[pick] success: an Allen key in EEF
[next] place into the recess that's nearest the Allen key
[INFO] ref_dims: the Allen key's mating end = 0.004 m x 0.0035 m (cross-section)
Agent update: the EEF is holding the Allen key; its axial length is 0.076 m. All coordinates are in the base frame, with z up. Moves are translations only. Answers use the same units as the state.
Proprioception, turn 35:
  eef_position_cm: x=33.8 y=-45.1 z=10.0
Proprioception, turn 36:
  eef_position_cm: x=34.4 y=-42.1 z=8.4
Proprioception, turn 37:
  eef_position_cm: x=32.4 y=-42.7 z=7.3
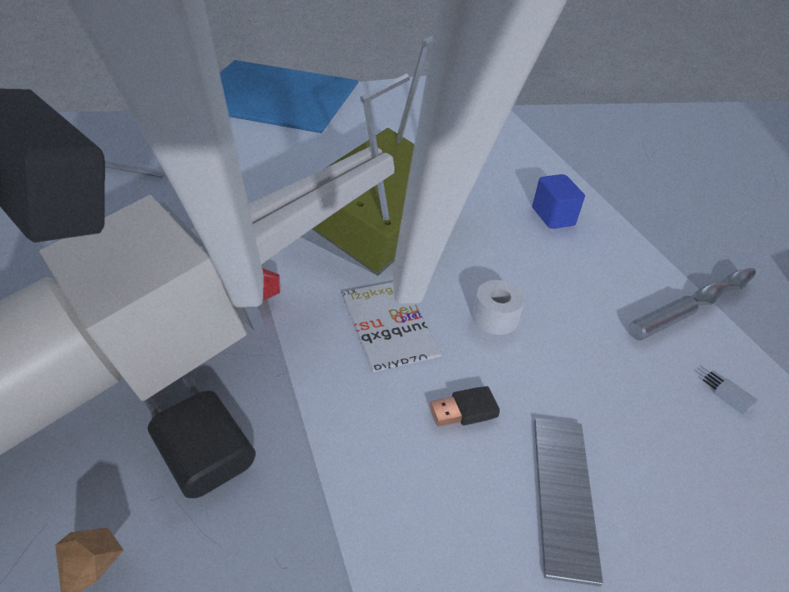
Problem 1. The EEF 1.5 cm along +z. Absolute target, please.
x=32.4 y=-42.7 z=8.8
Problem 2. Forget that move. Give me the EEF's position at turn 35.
x=33.8 y=-45.1 z=10.0
